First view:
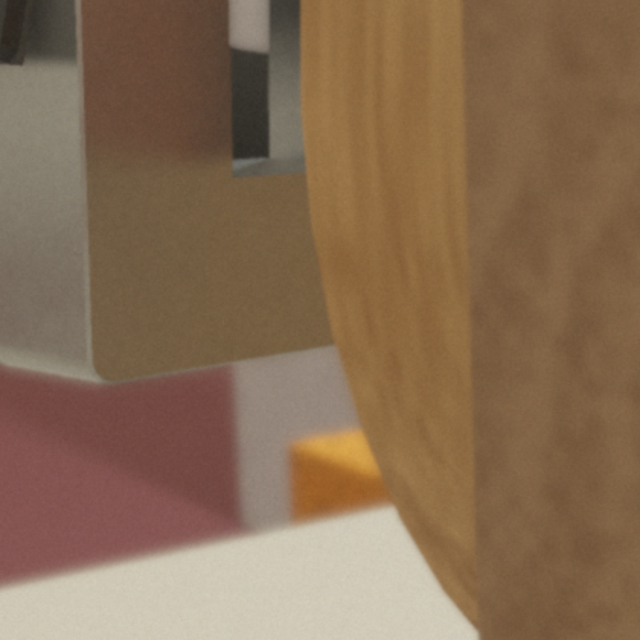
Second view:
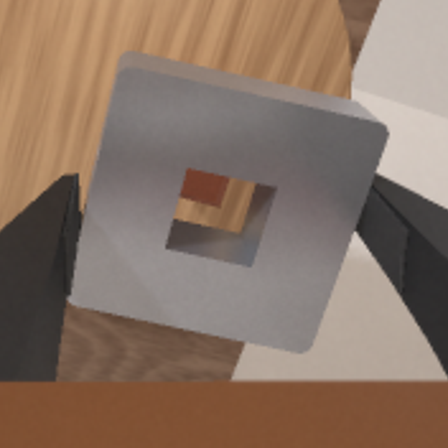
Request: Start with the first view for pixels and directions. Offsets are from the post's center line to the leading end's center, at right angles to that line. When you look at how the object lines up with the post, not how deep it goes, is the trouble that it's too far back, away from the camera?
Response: No

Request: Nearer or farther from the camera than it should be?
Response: nearer
